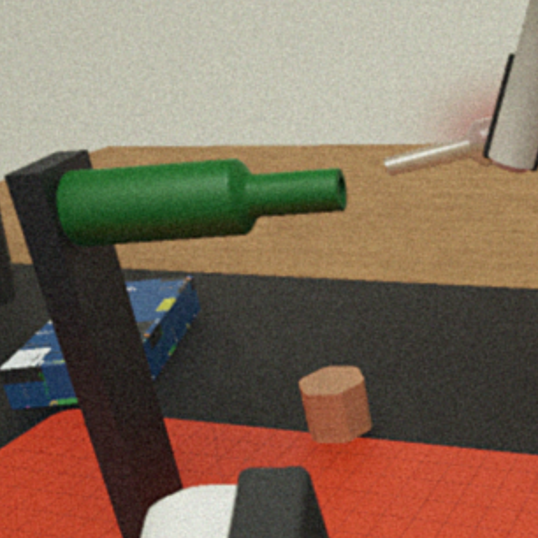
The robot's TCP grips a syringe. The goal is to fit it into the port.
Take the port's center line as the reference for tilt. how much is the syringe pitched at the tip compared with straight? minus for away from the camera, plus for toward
+15°

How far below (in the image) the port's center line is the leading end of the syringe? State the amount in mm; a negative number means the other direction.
-4.5

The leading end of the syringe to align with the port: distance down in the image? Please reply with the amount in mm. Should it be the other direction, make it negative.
4.5

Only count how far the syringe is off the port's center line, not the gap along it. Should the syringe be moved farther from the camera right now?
Yes

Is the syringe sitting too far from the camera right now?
No

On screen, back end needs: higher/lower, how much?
Lower, 10°

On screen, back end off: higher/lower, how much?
Higher, 10°
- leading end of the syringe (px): (385, 167)
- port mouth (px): (342, 189)
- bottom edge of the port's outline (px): (343, 203)
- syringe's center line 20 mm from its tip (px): (464, 148)
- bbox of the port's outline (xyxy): [338, 176, 345, 202]
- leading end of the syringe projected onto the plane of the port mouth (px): (336, 171)
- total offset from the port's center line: 6.2 mm
